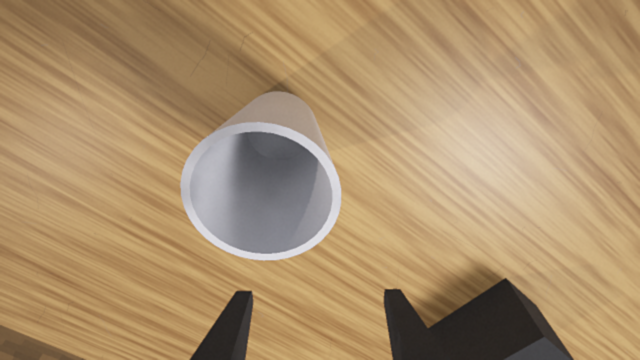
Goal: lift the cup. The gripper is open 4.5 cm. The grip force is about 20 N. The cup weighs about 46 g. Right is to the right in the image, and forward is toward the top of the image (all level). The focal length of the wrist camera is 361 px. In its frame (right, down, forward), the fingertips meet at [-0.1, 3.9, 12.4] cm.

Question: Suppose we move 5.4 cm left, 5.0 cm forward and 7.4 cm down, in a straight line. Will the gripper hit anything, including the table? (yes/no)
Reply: yes
